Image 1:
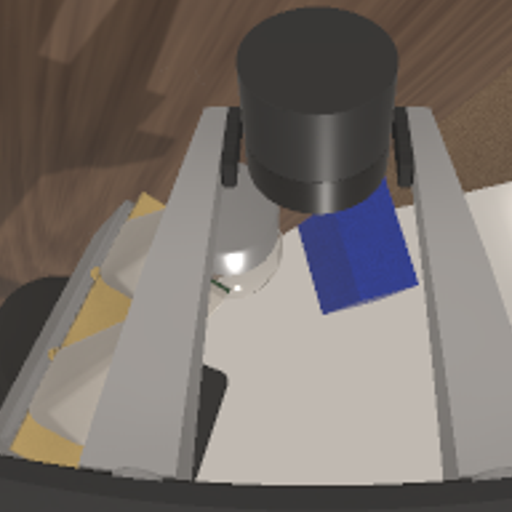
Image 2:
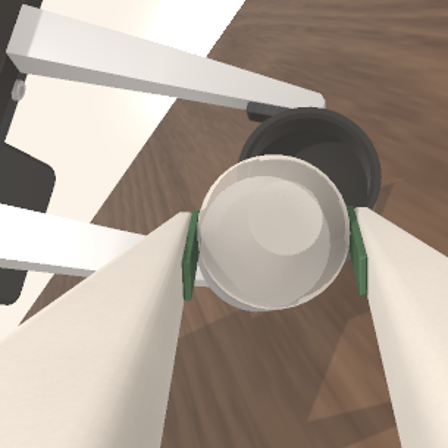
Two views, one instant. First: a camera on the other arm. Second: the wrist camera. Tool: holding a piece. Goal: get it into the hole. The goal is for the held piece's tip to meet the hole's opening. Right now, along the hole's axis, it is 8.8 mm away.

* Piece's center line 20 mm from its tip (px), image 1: [229, 244]
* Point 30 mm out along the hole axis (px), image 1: [317, 240]
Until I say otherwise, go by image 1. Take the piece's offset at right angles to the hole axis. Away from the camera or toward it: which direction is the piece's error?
Toward the camera.
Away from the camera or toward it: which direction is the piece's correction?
Away from the camera.
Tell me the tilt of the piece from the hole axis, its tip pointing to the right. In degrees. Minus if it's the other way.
3
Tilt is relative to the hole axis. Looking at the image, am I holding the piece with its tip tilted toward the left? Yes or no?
No
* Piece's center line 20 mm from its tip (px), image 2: [272, 232]
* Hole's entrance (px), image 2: [308, 174]
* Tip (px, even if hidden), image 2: [257, 249]
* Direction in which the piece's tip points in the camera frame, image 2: [-0.11, 0.28, 0.95]
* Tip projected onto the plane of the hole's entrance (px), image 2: [258, 260]
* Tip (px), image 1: [224, 205]
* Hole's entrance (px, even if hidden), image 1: [317, 157]
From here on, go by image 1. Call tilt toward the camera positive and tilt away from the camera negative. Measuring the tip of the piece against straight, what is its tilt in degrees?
+10°
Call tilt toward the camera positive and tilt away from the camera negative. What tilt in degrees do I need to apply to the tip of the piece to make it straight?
-10°
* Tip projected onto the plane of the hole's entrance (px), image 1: [220, 178]
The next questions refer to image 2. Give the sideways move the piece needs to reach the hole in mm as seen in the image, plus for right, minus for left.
+9.4 mm
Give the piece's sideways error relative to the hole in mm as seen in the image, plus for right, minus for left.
-9.4 mm
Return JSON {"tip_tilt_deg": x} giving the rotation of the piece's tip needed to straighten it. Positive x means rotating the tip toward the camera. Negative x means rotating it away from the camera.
{"tip_tilt_deg": 6}
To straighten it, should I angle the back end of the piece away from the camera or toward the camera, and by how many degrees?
Away from the camera, 6 degrees
